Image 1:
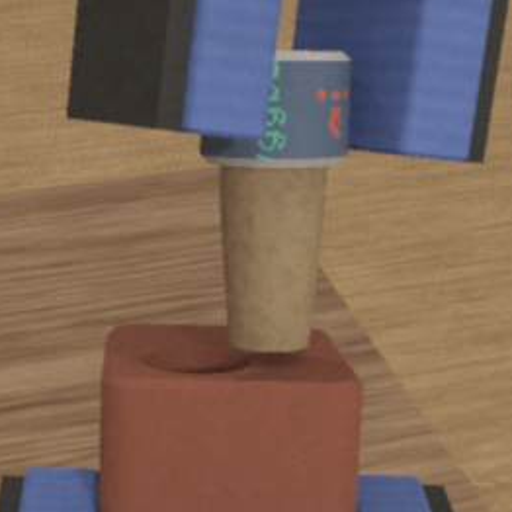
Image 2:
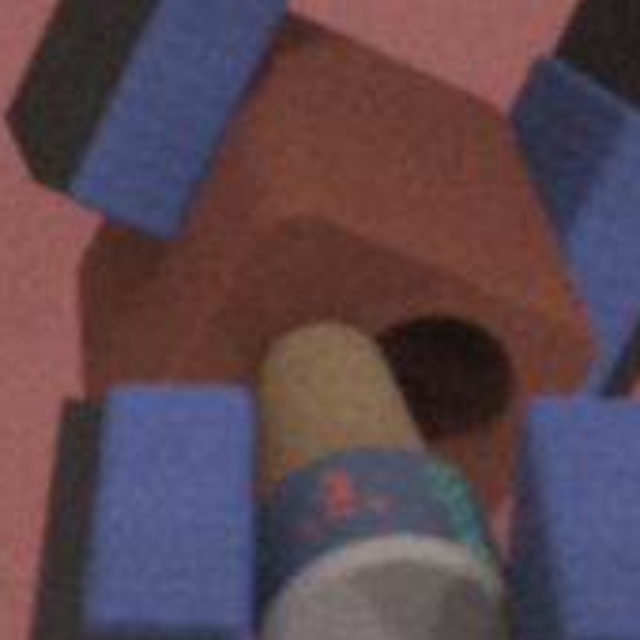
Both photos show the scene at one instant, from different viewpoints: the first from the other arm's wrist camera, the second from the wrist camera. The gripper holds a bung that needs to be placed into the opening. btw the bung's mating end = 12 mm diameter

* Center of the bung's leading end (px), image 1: (268, 343)
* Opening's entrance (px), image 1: (195, 361)
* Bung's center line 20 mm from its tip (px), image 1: (272, 172)
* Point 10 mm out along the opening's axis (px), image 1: (197, 276)
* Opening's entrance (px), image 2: (430, 388)
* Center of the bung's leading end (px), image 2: (322, 378)
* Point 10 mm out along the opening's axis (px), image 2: (451, 460)
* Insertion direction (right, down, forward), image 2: [-0.07, -0.46, 0.88]
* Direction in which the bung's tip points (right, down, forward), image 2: [-0.09, -0.46, 0.88]
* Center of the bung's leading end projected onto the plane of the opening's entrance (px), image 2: (319, 364)
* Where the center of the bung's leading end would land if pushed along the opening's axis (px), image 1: (267, 359)
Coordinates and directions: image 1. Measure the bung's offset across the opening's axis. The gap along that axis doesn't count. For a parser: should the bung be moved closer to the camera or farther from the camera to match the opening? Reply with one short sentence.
It should be moved closer to the camera.
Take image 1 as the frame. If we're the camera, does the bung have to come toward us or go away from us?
toward us
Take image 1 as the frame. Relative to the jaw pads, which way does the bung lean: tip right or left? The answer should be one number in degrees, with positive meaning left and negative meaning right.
-7
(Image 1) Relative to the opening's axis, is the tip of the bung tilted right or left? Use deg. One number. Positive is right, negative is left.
1
